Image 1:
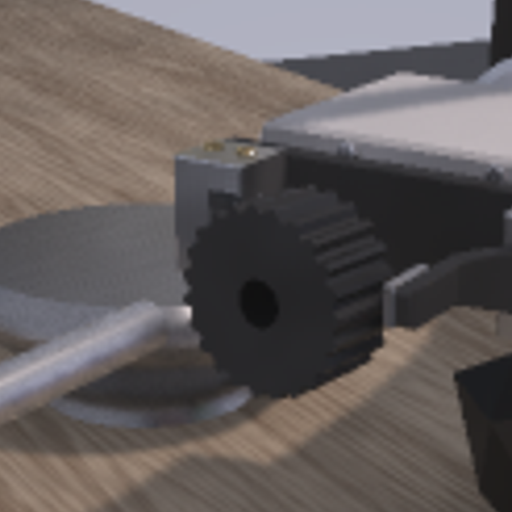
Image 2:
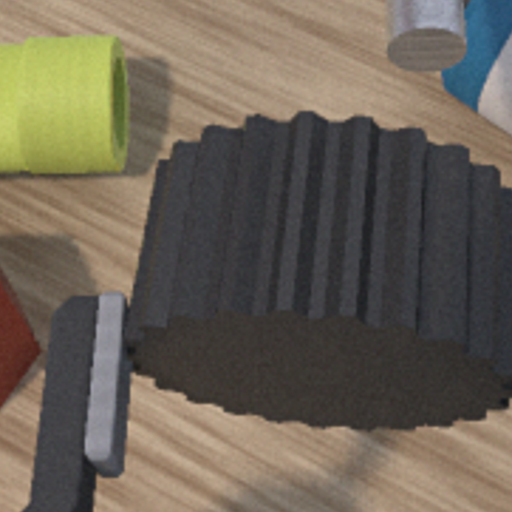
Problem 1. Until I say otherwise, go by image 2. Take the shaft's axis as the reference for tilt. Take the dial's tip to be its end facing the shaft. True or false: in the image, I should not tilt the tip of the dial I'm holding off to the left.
False
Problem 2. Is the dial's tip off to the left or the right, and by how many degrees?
The right, 5°
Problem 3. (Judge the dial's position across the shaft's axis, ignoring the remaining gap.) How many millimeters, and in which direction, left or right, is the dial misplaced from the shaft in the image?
10 mm, left
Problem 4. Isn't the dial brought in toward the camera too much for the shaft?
Yes
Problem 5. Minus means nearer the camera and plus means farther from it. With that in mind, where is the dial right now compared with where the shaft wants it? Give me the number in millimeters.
-1 mm
